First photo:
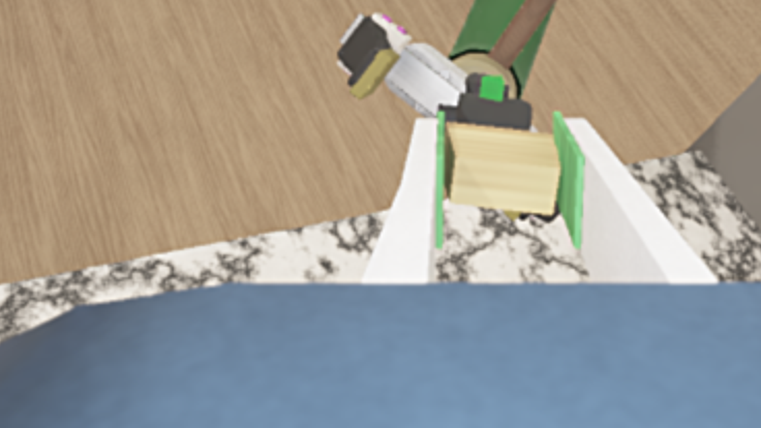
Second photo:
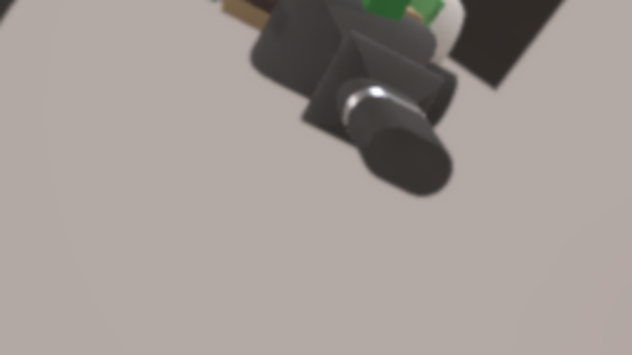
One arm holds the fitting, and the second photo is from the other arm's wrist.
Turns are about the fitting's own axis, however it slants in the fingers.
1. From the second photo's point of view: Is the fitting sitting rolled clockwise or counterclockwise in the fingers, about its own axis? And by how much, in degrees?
counterclockwise, 7 degrees
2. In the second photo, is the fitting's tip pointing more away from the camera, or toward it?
toward
